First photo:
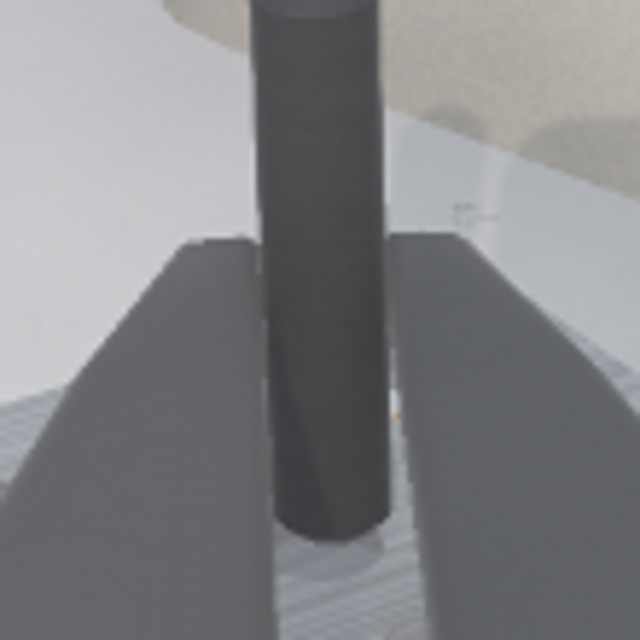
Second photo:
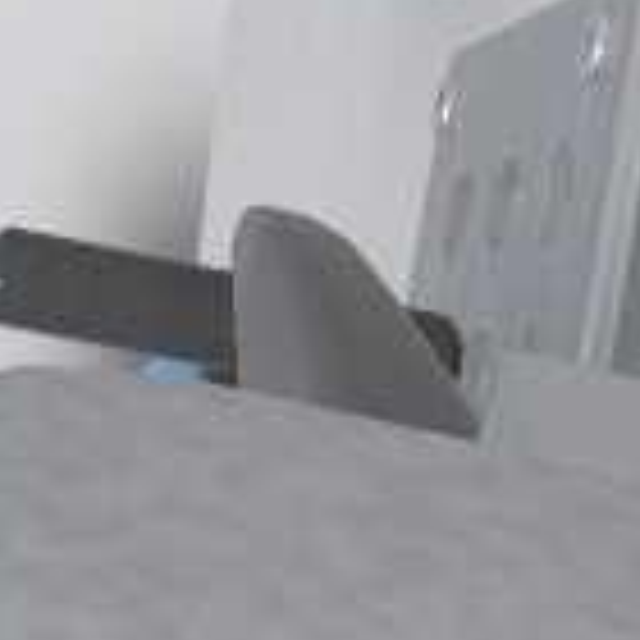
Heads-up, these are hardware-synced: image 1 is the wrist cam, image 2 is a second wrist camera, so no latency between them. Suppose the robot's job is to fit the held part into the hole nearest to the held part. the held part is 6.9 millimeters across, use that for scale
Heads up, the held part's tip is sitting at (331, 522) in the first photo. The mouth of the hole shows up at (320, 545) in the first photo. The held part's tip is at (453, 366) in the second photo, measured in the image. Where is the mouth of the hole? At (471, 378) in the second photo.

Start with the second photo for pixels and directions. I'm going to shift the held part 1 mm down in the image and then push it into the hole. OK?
Yes. It's already straight, so go ahead.
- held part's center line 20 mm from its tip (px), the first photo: (321, 203)
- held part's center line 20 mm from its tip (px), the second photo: (173, 309)
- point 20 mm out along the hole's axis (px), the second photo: (193, 319)
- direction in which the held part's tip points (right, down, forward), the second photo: [0.98, 0.20, 0.09]
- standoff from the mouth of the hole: 2 mm
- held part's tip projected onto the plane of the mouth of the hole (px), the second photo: (474, 370)
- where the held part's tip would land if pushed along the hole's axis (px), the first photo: (332, 545)
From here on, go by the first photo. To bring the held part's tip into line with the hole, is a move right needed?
no
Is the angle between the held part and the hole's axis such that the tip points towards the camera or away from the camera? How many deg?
0 deg
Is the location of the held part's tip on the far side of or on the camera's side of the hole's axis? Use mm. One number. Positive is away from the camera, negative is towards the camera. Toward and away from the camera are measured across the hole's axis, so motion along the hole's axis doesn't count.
0
